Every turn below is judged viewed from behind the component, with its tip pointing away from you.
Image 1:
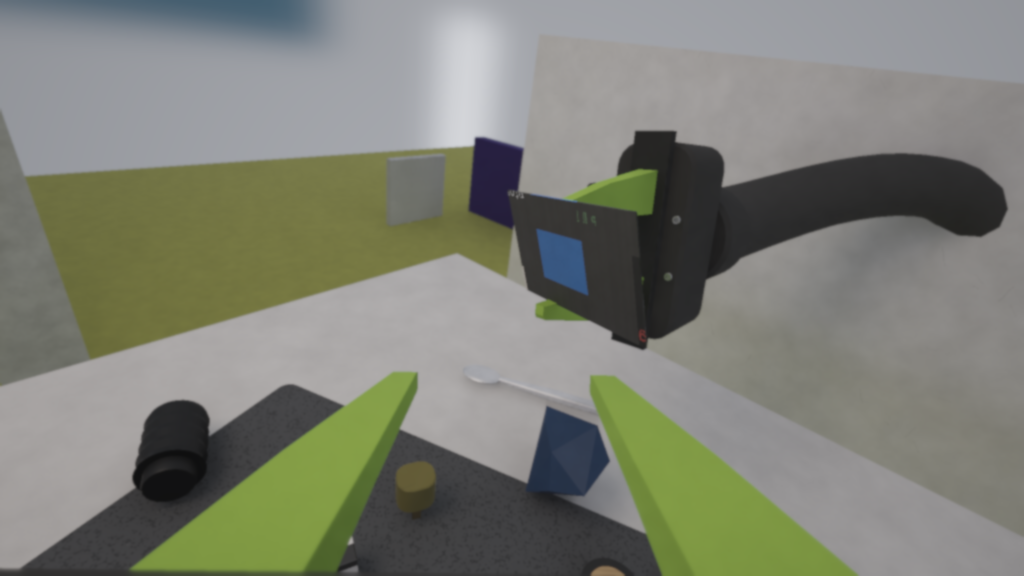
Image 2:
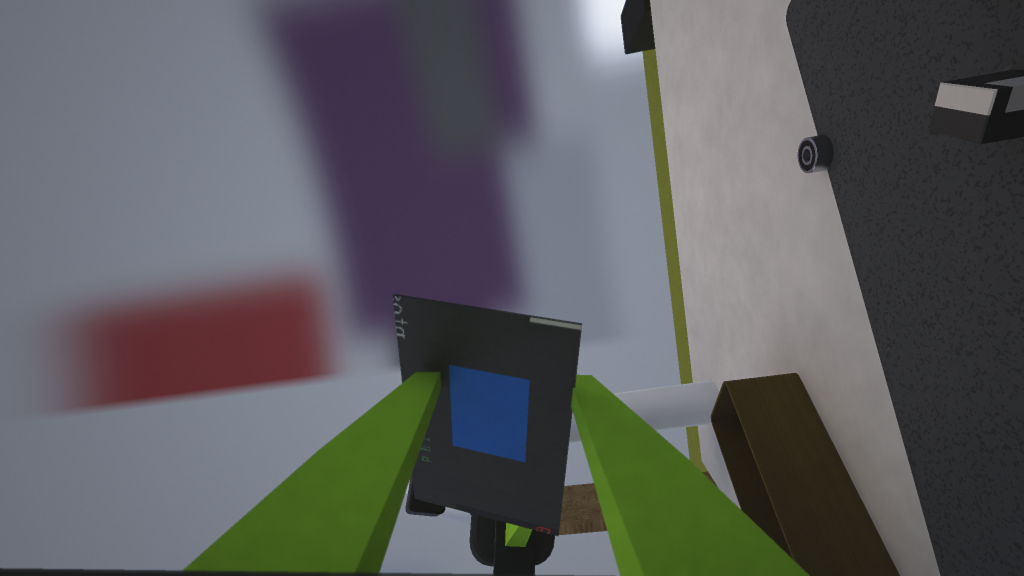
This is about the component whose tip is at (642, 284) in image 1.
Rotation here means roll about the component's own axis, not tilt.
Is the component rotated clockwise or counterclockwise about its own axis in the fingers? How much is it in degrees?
15 deg clockwise

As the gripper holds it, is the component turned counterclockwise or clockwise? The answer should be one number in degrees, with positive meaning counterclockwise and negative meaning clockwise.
-15
